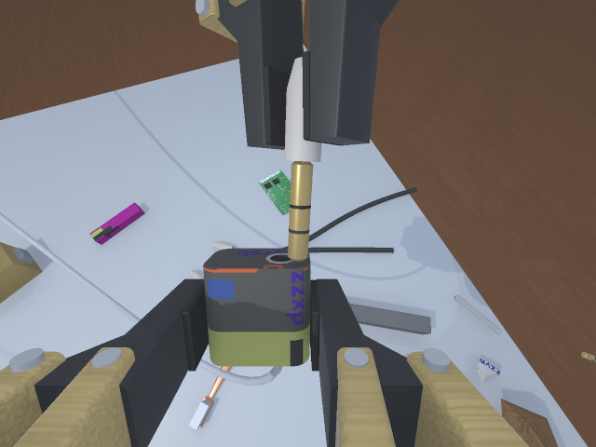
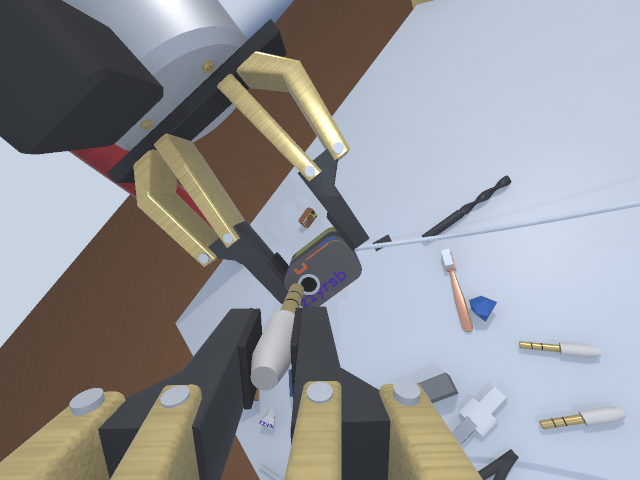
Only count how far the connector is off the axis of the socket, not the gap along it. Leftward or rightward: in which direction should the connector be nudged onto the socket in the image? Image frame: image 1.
Leftward
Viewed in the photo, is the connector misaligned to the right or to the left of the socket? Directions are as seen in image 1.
Right
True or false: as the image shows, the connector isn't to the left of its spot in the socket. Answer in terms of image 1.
True
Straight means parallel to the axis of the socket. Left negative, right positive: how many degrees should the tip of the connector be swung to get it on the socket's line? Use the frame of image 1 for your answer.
3°
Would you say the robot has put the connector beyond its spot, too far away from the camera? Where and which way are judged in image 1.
No
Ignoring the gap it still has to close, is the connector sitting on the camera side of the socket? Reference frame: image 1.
Yes
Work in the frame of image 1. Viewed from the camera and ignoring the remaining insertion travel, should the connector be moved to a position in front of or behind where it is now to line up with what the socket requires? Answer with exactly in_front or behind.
behind
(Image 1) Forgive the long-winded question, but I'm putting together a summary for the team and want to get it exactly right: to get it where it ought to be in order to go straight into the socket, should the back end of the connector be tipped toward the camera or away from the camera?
Away
